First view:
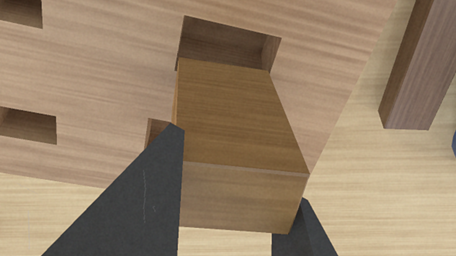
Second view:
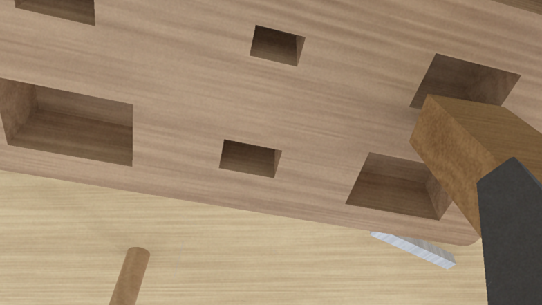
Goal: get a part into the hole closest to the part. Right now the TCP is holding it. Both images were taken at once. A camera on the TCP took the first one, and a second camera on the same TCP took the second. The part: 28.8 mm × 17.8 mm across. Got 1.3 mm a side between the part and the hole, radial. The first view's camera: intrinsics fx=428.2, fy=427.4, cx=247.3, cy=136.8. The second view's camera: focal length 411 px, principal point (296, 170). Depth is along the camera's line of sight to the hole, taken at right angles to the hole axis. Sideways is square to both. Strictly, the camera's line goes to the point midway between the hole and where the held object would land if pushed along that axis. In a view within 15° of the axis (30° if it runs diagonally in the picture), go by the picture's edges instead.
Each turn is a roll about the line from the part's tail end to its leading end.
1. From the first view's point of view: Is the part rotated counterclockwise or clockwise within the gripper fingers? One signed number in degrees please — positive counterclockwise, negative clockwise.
26.1
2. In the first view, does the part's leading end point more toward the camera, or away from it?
Away
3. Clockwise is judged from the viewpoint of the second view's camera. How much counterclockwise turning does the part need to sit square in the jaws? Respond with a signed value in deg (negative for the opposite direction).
-26.1
